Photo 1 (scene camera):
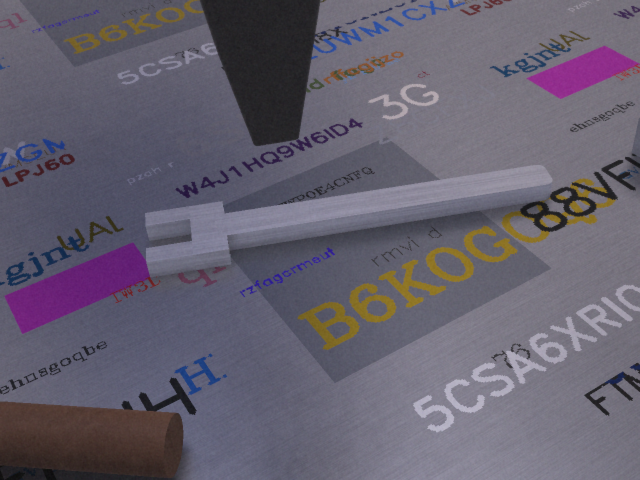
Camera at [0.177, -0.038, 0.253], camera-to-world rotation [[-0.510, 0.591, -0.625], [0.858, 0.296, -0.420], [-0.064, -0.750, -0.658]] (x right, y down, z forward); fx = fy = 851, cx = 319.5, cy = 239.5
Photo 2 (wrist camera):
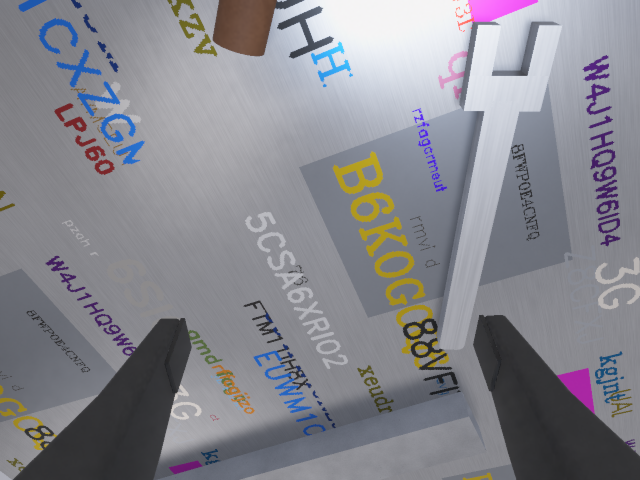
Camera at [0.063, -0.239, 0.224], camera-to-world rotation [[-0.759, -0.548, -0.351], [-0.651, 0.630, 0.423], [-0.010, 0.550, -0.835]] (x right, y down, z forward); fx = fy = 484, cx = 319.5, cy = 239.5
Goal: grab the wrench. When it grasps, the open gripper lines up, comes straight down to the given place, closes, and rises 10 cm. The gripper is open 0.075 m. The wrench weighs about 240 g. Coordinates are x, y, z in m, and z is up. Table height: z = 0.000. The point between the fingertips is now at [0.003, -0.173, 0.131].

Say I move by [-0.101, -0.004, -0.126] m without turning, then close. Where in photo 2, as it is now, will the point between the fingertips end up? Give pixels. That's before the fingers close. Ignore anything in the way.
[471, 253]

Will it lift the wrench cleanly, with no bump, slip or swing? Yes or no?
Yes

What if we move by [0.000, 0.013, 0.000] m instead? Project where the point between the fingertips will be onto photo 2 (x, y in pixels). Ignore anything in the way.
[299, 357]

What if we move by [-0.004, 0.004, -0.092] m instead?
[330, 187]
